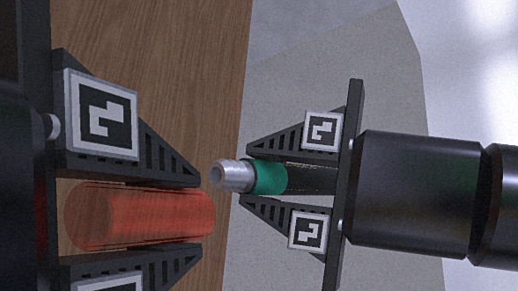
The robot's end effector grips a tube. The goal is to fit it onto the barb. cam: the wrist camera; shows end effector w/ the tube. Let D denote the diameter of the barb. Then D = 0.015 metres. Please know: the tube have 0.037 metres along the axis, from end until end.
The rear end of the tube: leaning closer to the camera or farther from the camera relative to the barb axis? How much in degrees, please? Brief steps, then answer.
If it were straight, the tube would be seen about 54° from end-on
It's seen about 42° from end-on
Its rear end leans 54 - 42 = 12° closer to the camera, so its leading end points farther from the camera
=> Closer, 12°
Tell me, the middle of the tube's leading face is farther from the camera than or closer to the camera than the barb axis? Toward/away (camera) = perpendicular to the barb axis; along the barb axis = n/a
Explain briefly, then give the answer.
Leading end at [195, 215], barb at [215, 175]
Gap along the axis ≈ 26.0 mm
Pushed straight on, it lands at [251, 212]
Its miss has a component of 35.4 px closer to the camera
Scale that way ≈ 1.66 px/mm
Offset = 35.4 / 1.66 = 21.3 mm
=> Closer
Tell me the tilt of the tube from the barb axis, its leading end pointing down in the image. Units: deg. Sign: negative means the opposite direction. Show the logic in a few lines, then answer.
Leading end at [195, 215]
30 mm back along its center line: [112, 216]
If it were straight, that would be at [98, 220]
The difference has a component of 4.7 px up in the image
At about 3.67 px/mm, that's 4.7 / 3.67 = 1.3 mm
Its rear end leans asin(1.3 / 30) = 2° that way, so its leading end points down in the image
=> 2
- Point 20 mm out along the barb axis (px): [172, 172]
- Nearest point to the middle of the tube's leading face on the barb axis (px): [157, 171]
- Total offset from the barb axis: 26.4 mm
